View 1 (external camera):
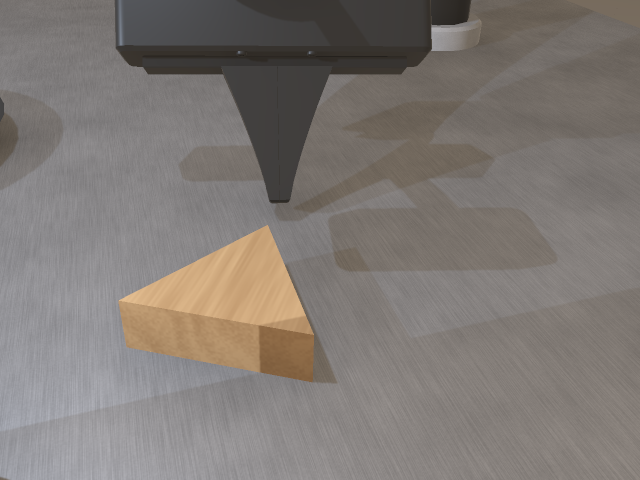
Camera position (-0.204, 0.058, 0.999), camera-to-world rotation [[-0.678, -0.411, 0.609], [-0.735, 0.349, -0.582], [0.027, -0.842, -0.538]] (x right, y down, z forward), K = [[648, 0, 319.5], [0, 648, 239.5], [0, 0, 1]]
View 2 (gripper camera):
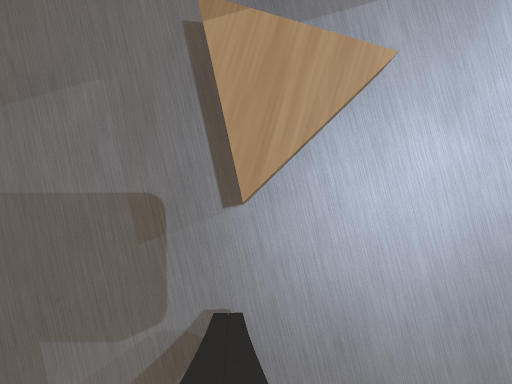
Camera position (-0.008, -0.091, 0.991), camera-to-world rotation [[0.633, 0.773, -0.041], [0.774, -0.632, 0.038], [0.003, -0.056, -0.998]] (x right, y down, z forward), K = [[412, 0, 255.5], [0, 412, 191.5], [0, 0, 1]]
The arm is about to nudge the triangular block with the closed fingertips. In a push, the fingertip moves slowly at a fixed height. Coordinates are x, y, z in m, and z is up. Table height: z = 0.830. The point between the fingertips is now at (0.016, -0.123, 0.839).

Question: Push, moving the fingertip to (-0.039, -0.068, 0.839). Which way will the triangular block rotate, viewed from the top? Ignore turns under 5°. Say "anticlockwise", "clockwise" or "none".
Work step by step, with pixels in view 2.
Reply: The push goes from (228, 322) to (249, 111).
In view 2, it goes mostly up.
The center of mass is at (277, 90).
The push's line passes left of the center of mass.
Pushing up, left of the center of mass, turns it clockwise.
Answer: clockwise
